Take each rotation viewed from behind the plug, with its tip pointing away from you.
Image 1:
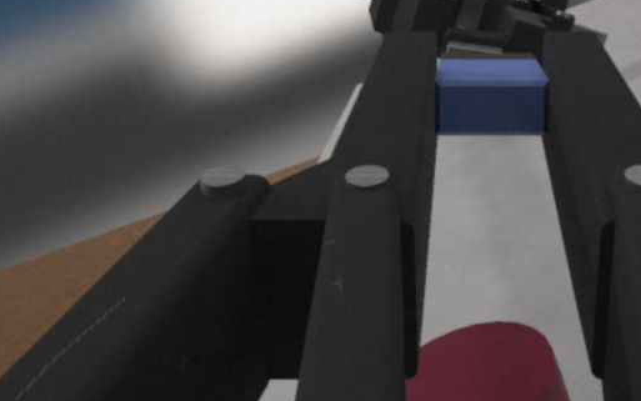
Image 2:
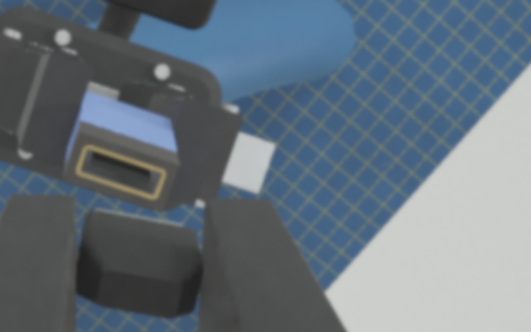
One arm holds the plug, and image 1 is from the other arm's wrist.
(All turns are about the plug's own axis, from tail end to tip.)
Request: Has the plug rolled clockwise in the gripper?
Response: yes
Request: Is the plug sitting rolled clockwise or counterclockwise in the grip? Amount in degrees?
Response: 10 degrees clockwise
